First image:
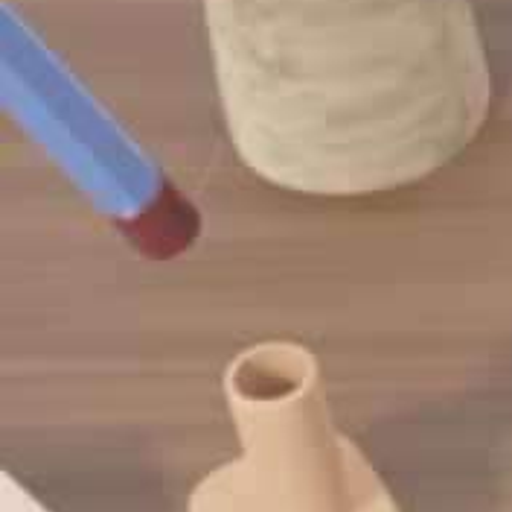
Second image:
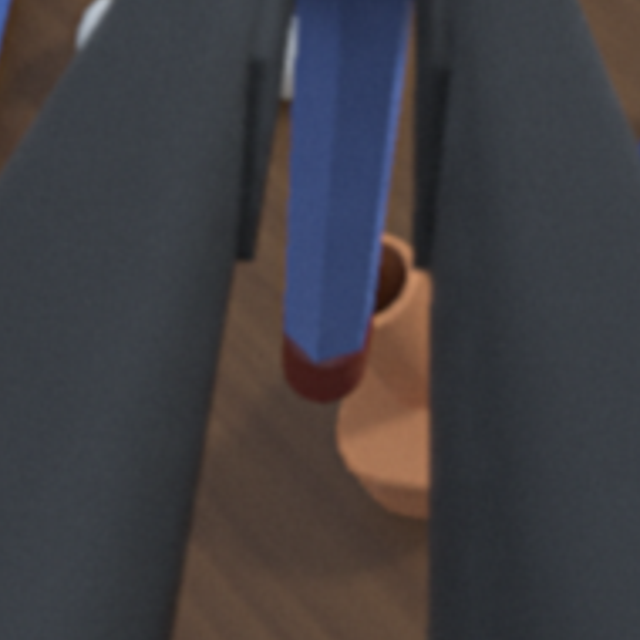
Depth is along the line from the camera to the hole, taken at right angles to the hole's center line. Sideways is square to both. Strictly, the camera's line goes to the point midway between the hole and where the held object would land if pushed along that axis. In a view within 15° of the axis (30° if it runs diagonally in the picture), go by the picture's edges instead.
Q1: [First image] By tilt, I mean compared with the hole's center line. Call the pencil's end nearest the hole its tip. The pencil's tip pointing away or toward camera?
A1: away

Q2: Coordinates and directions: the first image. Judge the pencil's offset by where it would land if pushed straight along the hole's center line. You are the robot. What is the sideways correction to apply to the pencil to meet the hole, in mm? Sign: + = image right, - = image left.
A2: +8 mm

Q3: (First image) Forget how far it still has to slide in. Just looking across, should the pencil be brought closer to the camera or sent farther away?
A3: closer

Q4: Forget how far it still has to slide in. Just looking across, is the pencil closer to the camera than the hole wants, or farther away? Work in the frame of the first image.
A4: farther away

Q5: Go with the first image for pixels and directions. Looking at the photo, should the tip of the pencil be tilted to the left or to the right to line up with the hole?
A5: To the left.

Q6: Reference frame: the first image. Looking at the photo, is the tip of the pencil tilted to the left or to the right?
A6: To the right.

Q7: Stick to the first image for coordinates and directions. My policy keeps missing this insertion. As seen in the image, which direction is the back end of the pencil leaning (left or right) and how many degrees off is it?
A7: Left, 17 degrees
